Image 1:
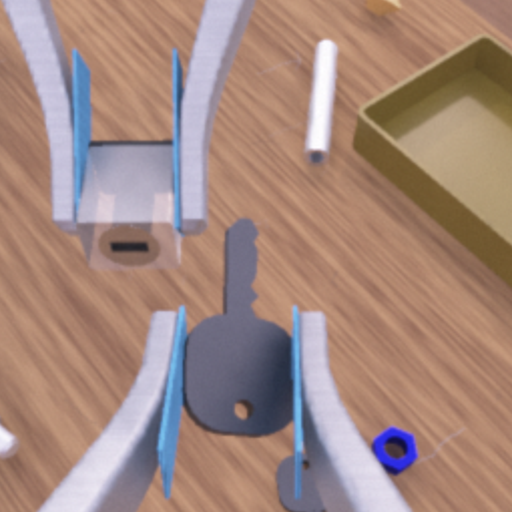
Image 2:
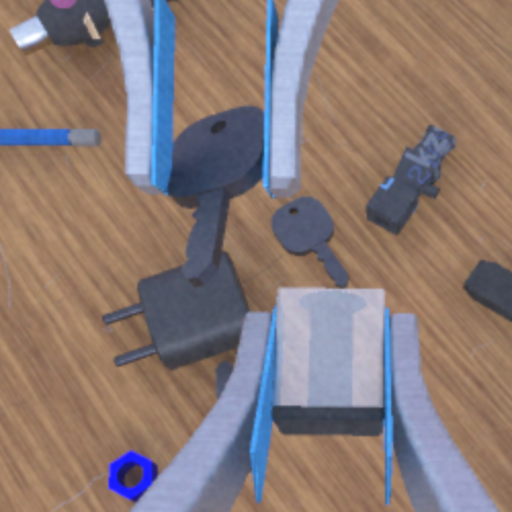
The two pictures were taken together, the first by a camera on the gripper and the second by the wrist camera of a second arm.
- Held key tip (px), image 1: (243, 221)
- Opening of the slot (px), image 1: (129, 246)
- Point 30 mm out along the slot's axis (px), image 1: (116, 360)
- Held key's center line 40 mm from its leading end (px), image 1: (241, 403)
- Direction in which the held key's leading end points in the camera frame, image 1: [0.00, -0.97, 0.25]
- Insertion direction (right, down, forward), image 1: [-0.01, -0.86, 0.50]
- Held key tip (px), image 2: (195, 282)
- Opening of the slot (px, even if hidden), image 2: (332, 303)
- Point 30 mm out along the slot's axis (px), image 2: (336, 171)
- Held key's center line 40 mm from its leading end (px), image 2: (221, 138)
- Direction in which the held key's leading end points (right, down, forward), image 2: [-0.03, 0.85, -0.53]
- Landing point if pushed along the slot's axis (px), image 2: (195, 285)
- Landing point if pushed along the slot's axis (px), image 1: (244, 218)

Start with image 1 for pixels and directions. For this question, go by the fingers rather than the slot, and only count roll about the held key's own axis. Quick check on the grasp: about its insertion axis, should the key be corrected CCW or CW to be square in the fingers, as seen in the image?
CCW

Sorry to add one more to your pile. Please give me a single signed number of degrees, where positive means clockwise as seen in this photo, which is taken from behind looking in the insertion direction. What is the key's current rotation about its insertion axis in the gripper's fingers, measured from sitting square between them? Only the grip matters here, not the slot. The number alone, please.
21.4

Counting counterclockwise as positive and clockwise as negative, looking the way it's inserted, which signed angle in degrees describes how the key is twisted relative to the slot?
-21.4°

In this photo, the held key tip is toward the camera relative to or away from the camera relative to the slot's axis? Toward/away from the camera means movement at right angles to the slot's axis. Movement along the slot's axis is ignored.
Toward

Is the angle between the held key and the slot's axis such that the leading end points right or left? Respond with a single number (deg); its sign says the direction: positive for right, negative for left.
-1.5

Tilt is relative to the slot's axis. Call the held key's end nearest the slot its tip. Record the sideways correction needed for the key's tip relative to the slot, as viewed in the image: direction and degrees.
Right, 1.5°

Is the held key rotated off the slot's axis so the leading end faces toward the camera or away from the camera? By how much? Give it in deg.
Toward, 15.4 degrees

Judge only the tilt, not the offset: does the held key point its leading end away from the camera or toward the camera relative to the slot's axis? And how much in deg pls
Toward, 15.4 degrees
